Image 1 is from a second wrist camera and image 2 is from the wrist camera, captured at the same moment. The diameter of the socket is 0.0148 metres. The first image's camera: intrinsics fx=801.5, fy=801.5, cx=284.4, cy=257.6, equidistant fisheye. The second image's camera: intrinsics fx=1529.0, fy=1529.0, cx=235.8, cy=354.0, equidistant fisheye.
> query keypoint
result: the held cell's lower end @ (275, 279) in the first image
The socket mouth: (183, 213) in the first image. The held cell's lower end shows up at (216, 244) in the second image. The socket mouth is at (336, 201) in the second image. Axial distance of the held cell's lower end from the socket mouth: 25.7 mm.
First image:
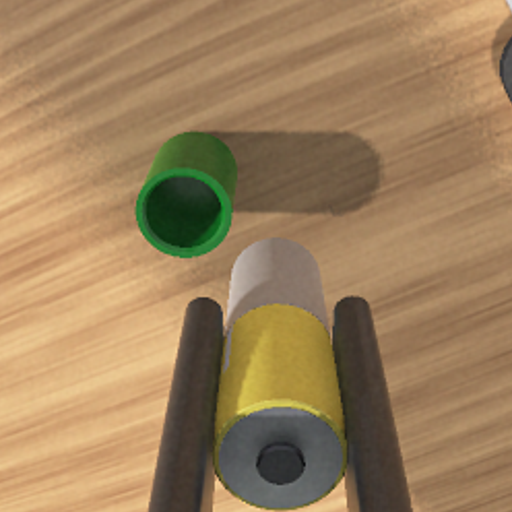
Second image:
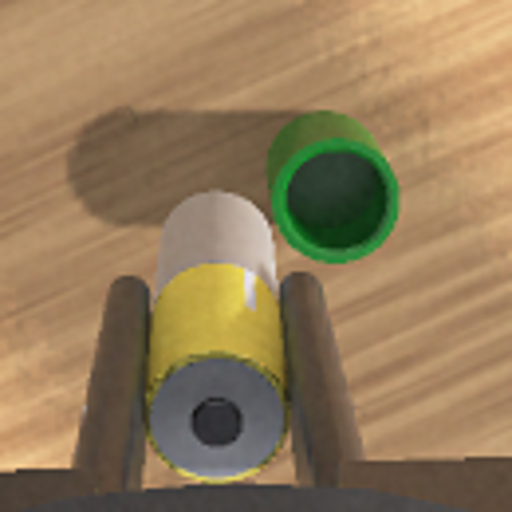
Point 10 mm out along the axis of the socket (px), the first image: (177, 235)
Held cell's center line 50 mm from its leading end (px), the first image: (280, 460)
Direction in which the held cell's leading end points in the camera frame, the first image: [-0.02, -0.35, 0.94]
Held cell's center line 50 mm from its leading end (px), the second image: (216, 419)
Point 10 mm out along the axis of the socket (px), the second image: (342, 218)
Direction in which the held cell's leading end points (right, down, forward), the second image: [-0.01, -0.40, 0.91]
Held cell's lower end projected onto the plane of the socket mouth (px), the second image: (214, 198)
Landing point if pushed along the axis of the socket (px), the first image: (275, 217)
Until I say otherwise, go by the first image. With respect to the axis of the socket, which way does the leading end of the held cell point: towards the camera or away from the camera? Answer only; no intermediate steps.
Away
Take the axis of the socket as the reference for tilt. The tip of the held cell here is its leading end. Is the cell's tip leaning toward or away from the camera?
It's leaning away from the camera.
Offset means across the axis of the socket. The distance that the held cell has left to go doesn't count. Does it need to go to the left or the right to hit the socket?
left
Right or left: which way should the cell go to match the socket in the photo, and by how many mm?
Left, 17.4 mm
